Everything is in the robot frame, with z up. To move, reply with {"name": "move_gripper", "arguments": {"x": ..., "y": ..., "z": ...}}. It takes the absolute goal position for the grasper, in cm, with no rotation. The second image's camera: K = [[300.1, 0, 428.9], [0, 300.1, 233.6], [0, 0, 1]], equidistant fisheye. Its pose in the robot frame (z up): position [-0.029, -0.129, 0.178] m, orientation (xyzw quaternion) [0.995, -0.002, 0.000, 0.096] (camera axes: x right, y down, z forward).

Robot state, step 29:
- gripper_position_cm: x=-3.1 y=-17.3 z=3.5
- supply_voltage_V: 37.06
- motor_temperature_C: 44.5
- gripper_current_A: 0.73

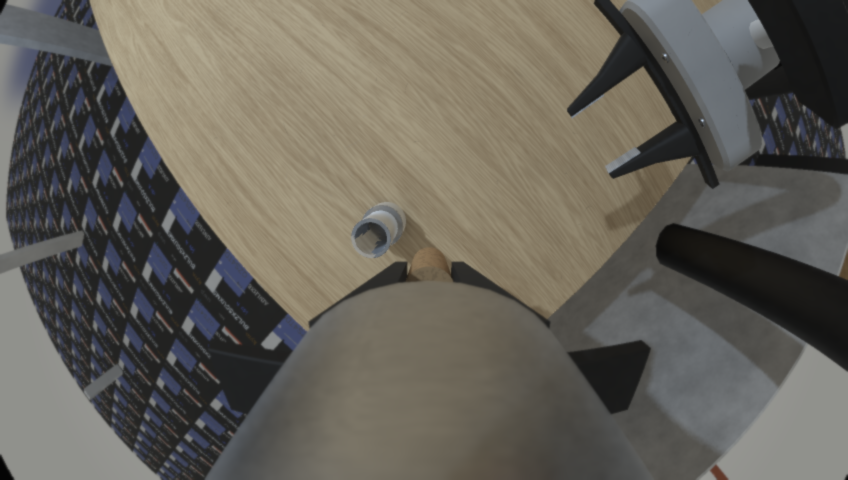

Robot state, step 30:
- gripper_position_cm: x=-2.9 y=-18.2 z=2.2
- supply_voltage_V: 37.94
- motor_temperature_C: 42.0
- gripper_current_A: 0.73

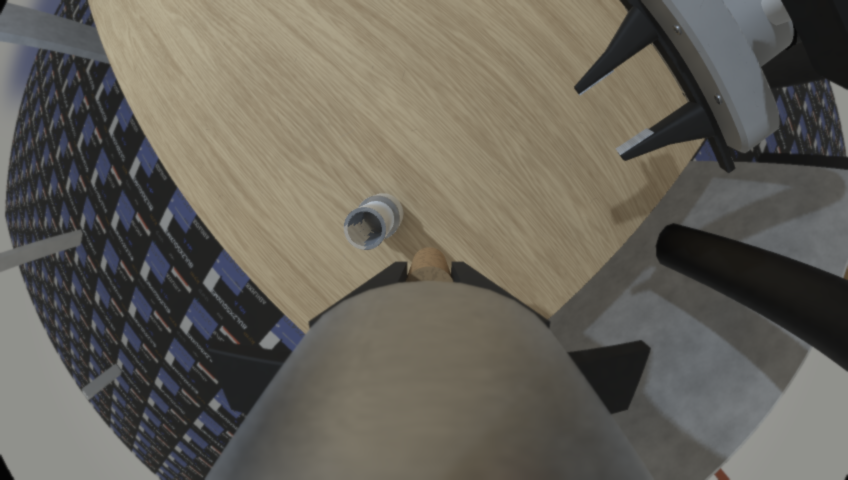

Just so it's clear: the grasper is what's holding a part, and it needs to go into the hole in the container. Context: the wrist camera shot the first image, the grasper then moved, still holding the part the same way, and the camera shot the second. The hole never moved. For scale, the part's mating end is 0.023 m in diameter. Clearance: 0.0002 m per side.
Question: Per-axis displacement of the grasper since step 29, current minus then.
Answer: x=0.2 y=-0.9 z=-1.3
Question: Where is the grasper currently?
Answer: x=-2.9 y=-18.2 z=2.2
